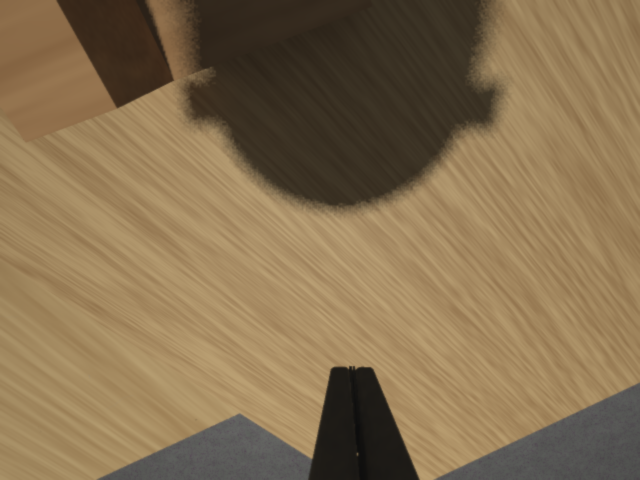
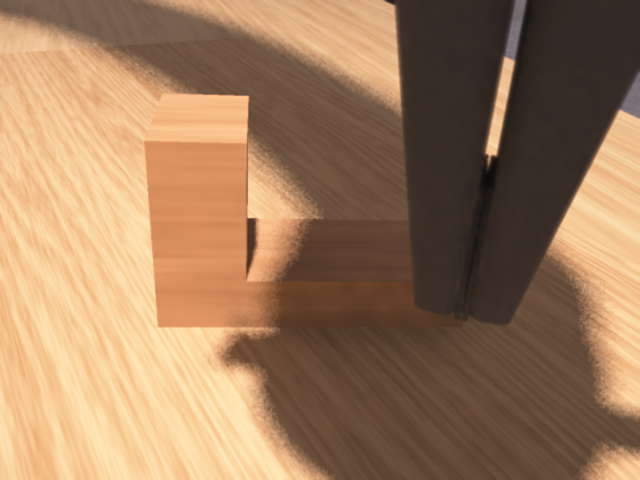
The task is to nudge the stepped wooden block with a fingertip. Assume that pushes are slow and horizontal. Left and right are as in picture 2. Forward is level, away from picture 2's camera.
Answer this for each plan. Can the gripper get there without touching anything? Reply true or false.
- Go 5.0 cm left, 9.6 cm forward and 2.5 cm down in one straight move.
false
